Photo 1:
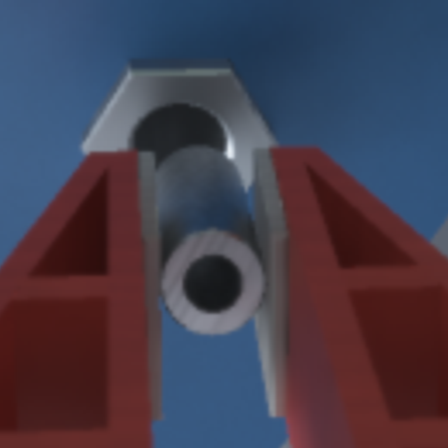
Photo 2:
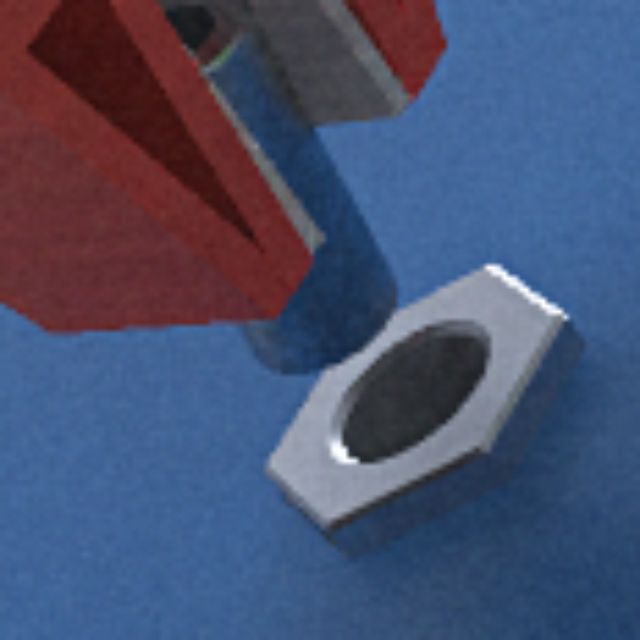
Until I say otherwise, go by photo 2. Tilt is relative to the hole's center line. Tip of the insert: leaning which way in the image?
Left
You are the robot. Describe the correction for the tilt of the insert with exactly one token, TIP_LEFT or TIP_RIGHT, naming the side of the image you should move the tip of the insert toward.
TIP_RIGHT
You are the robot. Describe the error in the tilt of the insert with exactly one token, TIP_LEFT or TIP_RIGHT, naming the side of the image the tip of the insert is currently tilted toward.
TIP_LEFT
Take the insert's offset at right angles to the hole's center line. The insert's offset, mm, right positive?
-1 mm
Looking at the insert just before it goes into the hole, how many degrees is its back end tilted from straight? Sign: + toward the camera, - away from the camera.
+10°
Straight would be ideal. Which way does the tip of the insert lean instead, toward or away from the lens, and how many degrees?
Away from the lens, 10°
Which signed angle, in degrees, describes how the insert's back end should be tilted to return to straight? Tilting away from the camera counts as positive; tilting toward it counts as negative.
+10°
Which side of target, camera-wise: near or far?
Near.
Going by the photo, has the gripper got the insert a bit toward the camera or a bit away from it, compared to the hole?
A bit toward the camera, 1 mm.
